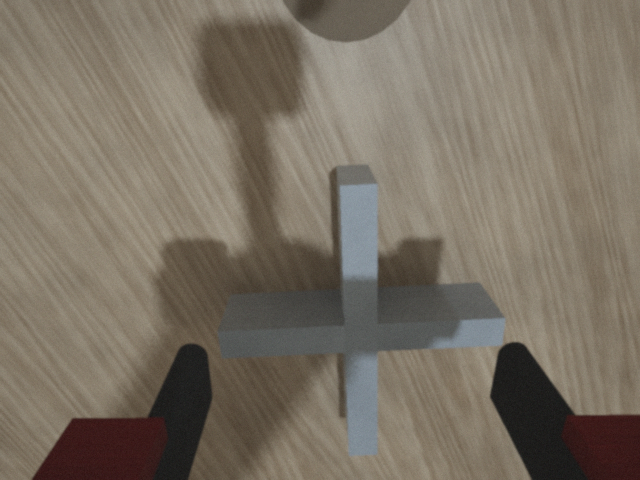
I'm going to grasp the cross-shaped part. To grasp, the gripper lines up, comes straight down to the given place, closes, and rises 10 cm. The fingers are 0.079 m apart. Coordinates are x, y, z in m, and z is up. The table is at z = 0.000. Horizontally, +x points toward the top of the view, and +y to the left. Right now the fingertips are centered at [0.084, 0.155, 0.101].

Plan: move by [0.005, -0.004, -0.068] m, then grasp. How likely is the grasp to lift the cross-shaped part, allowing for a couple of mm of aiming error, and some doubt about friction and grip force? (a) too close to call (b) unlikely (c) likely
a

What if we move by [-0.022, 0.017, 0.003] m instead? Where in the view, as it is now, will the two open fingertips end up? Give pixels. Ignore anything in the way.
[157, 440] and [426, 438]

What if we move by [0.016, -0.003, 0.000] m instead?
[215, 326] and [511, 324]

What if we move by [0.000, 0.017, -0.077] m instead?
[209, 258] and [388, 257]

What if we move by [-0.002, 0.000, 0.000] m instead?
[211, 378] and [491, 377]

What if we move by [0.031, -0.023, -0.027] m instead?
[294, 234] and [548, 234]

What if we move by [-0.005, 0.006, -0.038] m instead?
[217, 316] and [435, 315]

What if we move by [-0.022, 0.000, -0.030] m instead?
[234, 367] and [452, 366]
